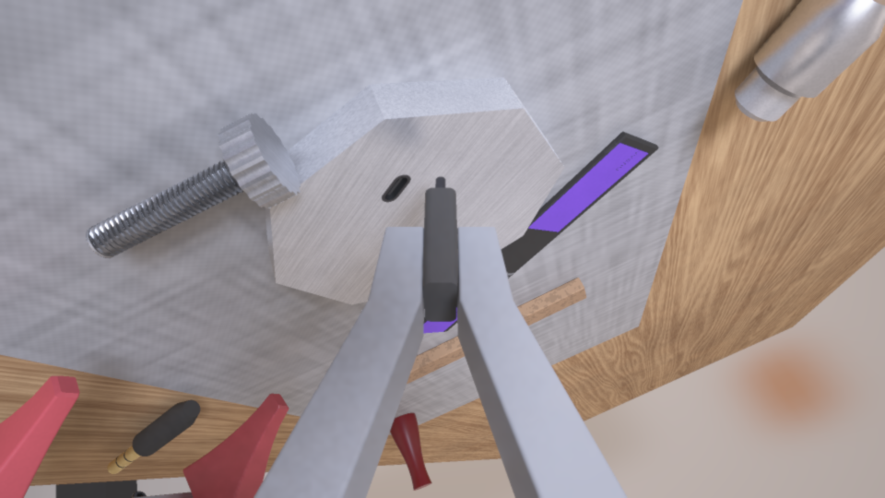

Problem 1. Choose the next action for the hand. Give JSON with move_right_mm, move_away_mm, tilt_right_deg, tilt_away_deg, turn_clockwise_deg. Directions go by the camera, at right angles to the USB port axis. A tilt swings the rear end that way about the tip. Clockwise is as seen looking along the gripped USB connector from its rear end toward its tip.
{"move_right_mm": -10.2, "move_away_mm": 4.4, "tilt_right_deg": 17, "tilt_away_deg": 16, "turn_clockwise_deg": 34}
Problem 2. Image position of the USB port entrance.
(396, 188)
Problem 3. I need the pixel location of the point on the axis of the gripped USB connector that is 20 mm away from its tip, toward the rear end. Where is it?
(440, 250)
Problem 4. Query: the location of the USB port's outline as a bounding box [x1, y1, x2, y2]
[384, 177, 407, 199]
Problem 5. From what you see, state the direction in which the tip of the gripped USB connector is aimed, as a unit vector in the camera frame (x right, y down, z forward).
[0.00, -0.74, 0.67]
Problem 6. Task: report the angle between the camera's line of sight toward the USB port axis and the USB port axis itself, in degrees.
54
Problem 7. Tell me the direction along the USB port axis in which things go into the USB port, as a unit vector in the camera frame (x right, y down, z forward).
[-0.35, -0.81, 0.47]
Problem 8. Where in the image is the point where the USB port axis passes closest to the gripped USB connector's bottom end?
(406, 214)
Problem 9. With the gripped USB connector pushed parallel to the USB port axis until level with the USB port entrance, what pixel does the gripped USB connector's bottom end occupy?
(428, 163)
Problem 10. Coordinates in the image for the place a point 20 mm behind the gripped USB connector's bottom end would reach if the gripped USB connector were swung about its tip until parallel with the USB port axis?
(471, 256)
